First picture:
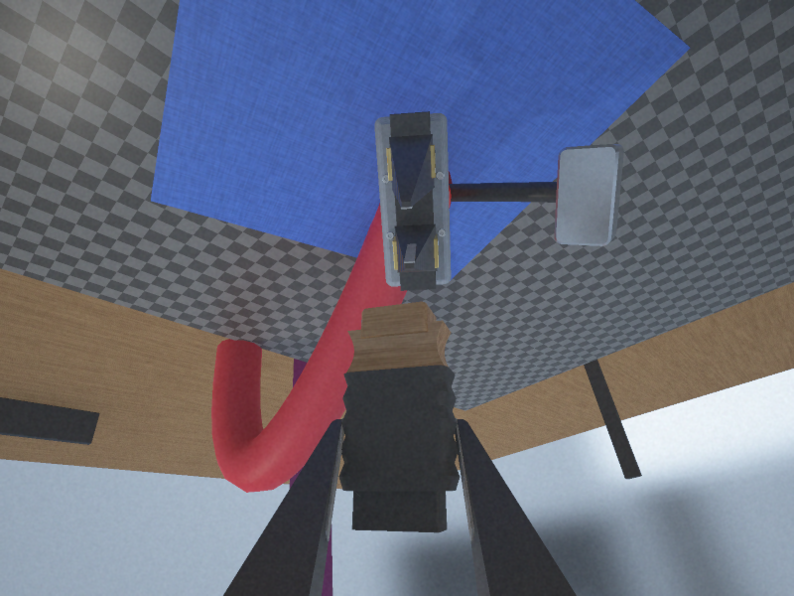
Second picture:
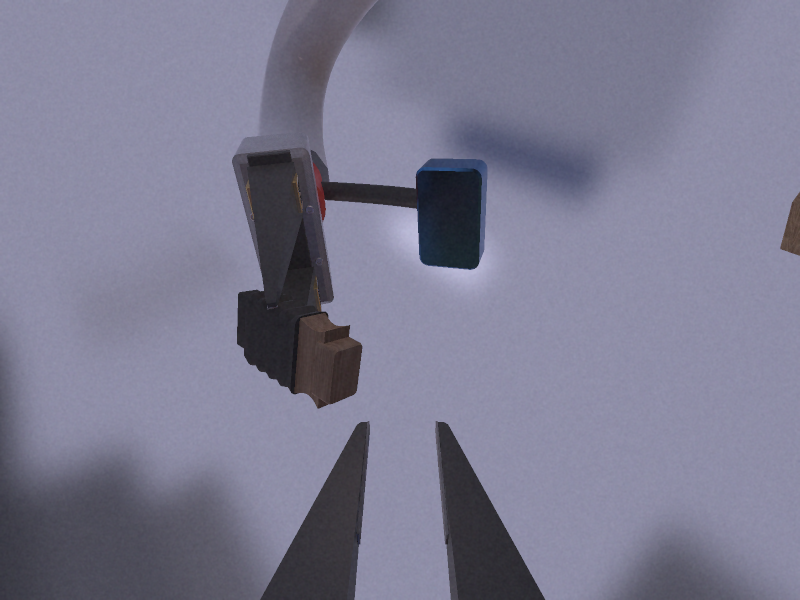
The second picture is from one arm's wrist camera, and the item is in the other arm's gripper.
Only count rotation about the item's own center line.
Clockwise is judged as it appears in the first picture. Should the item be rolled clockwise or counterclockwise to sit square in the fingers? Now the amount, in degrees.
18° clockwise
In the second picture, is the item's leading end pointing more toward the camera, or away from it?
toward
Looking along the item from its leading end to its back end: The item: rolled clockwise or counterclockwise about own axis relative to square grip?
clockwise
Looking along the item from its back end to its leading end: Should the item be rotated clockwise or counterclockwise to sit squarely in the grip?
clockwise
